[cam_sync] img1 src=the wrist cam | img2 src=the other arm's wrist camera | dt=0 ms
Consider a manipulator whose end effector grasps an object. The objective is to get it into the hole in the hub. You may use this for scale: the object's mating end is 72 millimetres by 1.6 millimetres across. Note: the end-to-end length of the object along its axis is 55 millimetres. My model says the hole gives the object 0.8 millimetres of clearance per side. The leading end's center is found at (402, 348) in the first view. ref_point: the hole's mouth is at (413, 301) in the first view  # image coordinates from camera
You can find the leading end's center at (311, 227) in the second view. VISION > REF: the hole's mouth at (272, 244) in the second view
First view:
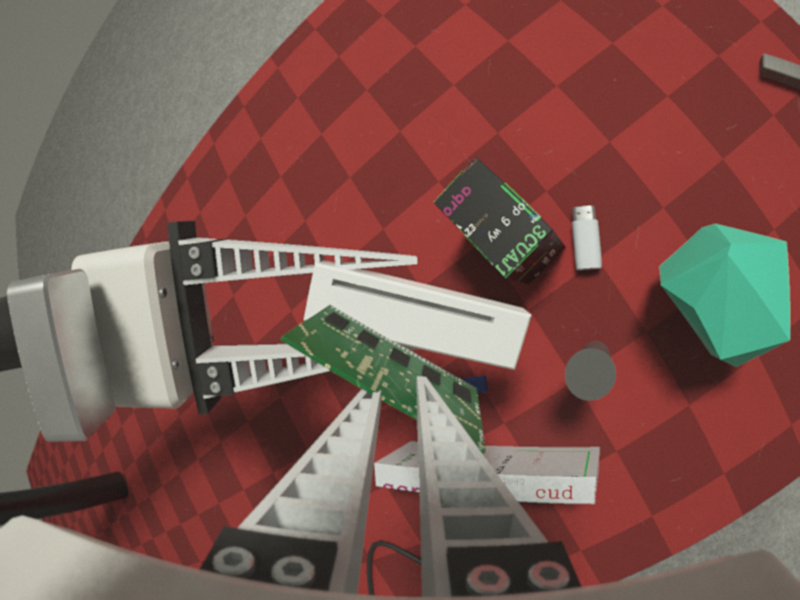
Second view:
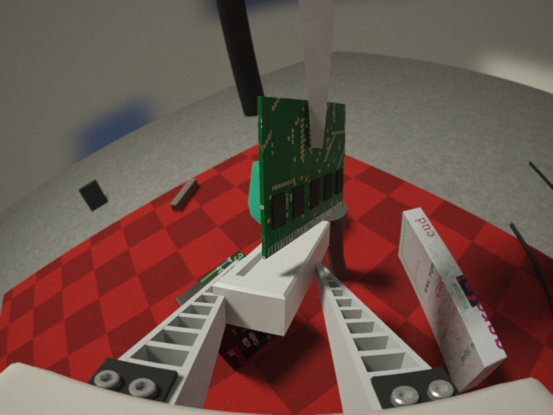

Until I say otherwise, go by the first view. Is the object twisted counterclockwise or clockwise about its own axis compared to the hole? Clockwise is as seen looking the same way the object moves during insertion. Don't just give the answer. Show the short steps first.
Across its leading end, its midline runs from (332, 307) to (472, 387)
Matched to the hole, that would run from (324, 327) to (481, 368)
So it's rolled about 16° clockwise
Answer: Clockwise
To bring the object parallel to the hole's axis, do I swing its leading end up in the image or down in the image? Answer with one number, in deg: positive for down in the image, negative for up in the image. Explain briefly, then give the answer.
Leading end at (402, 348)
50 mm back along its center line: (385, 392)
If it were straight, that would be at (401, 395)
The difference has a component of 2.4 px up in the image
At about 2.93 px/mm, that's 2.4 / 2.93 = 0.8 mm
Its back end leans asin(0.8 / 50) = 1° that way, so its leading end points down in the image
Answer: -1
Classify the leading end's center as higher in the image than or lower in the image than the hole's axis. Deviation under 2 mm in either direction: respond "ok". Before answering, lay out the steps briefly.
Leading end at (402, 348), hole at (413, 301)
Gap along the axis ≈ 10.4 mm
Pushed straight in, it lands at (402, 341)
Its miss has a component of 39.9 px down in the image
Scale that way ≈ 2.21 px/mm
Offset = 39.9 / 2.21 = 18.1 mm
Answer: Lower
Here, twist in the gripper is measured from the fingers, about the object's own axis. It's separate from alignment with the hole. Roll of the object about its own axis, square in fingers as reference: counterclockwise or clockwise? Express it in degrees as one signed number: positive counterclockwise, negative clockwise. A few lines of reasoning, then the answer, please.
Across its leading end, its midline runs from (332, 307) to (472, 387)
Square in the fingers, that would run from (323, 342) to (484, 353)
So it's rolled about 27° clockwise
Answer: -27
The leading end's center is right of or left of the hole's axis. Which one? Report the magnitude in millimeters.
Left, 4.8 mm
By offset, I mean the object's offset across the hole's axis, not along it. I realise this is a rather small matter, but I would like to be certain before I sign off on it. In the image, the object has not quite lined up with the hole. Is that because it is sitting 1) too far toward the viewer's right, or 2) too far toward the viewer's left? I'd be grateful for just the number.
2
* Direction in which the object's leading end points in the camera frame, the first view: [0.12, -0.16, 0.98]
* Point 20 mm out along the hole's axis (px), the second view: (272, 203)
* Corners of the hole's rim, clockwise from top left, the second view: (235, 274), (289, 224), (294, 225), (243, 276)
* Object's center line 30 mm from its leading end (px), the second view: (312, 161)
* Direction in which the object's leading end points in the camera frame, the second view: [0.02, 0.95, 0.30]
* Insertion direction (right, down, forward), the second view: [-0.01, 0.98, 0.21]
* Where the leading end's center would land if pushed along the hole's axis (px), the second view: (310, 249)
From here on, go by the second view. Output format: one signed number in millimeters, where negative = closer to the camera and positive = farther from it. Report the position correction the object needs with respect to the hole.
5.3
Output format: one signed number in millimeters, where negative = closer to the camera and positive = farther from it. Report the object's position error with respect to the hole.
-5.3
